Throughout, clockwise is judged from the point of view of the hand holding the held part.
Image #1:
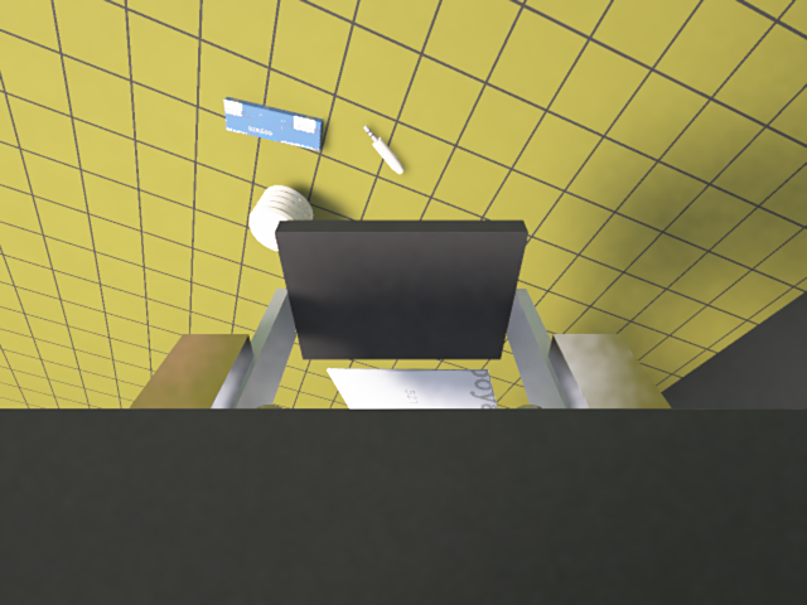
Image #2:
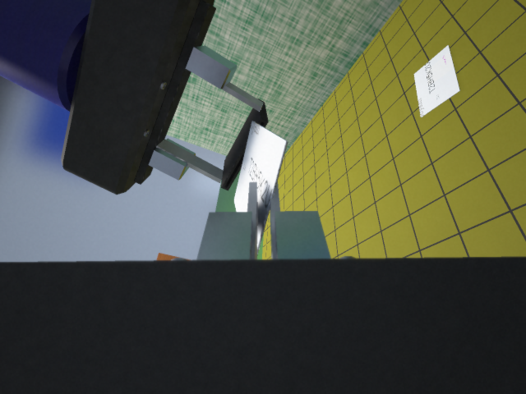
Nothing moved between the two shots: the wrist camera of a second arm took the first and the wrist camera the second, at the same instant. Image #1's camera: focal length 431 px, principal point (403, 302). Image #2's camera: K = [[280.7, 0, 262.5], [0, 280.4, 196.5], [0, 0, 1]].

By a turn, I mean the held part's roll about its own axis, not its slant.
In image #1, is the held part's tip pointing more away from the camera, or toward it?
Toward

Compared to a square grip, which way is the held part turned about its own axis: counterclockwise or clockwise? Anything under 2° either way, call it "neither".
Clockwise

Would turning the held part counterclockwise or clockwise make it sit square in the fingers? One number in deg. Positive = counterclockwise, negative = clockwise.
15
